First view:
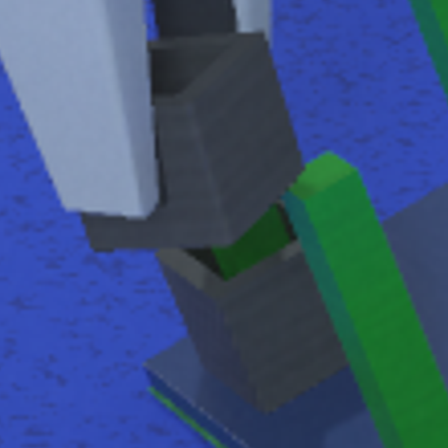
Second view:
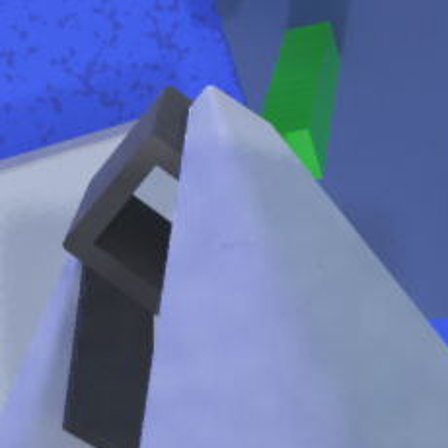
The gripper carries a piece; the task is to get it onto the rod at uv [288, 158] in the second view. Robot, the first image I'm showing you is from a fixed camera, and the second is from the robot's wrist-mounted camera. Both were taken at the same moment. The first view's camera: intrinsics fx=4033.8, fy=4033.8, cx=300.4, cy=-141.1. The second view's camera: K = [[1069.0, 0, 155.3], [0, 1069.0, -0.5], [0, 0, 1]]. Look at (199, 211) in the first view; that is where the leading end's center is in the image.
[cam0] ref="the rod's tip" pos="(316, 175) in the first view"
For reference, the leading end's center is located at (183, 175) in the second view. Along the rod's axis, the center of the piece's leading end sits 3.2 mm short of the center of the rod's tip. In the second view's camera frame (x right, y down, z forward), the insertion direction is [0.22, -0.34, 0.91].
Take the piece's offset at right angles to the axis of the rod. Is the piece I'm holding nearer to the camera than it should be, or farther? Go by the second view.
It's farther than it should be.
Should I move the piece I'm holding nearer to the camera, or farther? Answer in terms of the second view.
I should move it nearer.
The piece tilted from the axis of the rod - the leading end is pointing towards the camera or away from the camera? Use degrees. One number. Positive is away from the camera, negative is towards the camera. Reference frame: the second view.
6
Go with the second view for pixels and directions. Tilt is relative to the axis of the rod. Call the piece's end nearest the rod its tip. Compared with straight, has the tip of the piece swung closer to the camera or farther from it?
farther
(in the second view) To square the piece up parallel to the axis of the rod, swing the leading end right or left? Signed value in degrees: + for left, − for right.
-4
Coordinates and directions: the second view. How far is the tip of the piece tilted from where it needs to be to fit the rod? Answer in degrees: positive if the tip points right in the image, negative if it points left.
-4°
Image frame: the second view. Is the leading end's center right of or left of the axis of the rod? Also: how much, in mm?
left, 14 mm
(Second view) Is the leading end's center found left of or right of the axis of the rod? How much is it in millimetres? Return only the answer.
left, 14 mm
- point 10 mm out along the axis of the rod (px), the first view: (289, 110)
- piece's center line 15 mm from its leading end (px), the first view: (167, 105)
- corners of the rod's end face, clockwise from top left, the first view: (274, 182), (329, 150), (358, 168), (303, 201)
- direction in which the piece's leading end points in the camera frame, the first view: [0.27, 0.92, 0.29]
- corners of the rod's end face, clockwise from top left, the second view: (254, 138), (308, 129), (322, 178), (268, 187)
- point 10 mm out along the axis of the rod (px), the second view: (280, 191)
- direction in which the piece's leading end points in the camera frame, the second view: [0.13, -0.27, 0.96]
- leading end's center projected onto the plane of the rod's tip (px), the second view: (187, 165)
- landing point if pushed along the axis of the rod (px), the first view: (208, 231)
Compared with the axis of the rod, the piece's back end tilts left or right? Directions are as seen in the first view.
right
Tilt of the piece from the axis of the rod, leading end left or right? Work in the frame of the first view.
left
